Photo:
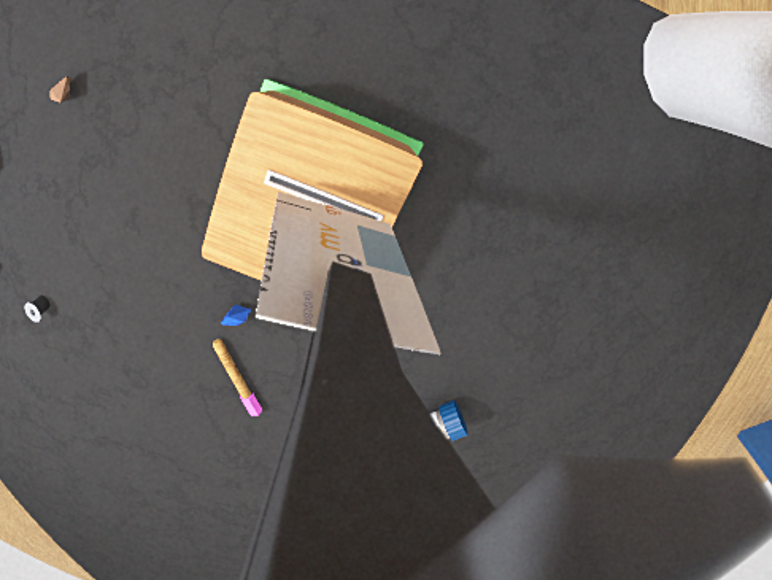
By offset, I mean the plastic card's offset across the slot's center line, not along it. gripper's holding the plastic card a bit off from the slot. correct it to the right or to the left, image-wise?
to the left
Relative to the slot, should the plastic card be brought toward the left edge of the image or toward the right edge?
It should be brought toward the left edge.
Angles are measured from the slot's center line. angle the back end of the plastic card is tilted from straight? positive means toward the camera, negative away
-5°
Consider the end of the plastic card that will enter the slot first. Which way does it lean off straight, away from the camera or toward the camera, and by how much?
Toward the camera, 5°
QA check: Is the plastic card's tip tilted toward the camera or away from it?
The tip is tilted 5° toward the camera.
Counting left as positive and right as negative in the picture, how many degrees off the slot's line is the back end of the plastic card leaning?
-7°
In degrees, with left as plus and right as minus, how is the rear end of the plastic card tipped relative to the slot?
-7°
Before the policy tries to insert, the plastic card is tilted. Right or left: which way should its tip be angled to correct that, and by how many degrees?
Right, 7 degrees
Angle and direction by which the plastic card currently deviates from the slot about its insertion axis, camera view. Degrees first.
3° counterclockwise
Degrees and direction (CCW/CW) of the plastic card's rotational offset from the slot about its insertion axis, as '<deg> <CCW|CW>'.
3 CCW
